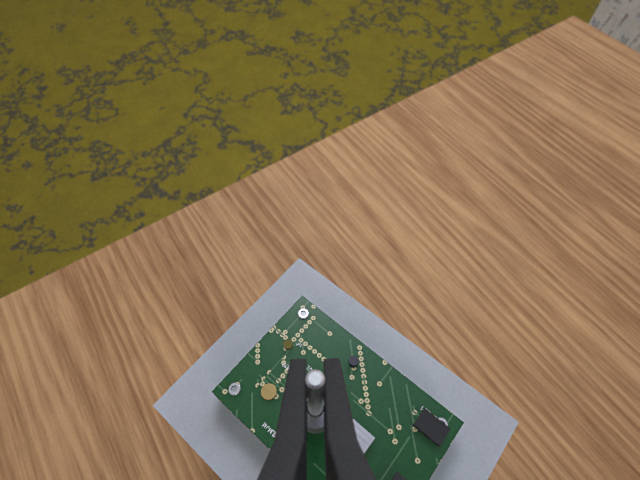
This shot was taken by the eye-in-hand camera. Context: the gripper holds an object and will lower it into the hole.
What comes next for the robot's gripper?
It's lined up and straight, so slide it straight in.

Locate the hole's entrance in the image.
(315, 409)

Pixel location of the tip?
(315, 408)

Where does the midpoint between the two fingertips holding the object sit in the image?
(315, 390)

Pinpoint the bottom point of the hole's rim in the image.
(315, 417)

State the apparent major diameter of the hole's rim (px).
18 px

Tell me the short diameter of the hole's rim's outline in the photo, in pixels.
17 px

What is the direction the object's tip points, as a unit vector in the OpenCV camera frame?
[-0.01, 0.53, 0.85]

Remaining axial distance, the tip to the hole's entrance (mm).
Hard to tell when looking along the axis: probably 0 to 11 mm. A look from the side would help.

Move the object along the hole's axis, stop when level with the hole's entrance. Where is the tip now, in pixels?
(315, 409)

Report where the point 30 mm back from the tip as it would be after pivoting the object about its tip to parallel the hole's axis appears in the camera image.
(315, 383)
